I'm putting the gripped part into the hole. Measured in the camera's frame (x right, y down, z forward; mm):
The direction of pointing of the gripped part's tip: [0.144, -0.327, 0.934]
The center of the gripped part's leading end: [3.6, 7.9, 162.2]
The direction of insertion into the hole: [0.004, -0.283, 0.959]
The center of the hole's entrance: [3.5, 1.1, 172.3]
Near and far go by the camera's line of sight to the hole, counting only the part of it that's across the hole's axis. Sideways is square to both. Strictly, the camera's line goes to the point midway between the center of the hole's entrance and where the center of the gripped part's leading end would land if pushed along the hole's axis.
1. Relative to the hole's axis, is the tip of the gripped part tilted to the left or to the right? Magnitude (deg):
Right, 8°
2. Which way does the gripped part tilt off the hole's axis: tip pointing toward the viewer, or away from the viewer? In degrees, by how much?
Toward, 2°
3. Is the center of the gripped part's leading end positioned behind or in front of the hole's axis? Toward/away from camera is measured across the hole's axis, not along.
Behind
